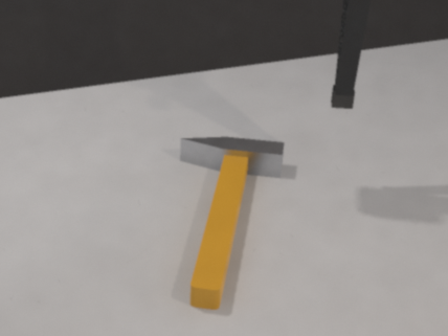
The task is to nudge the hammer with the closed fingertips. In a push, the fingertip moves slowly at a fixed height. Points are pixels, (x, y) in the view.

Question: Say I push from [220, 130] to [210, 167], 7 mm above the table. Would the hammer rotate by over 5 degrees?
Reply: Yes.
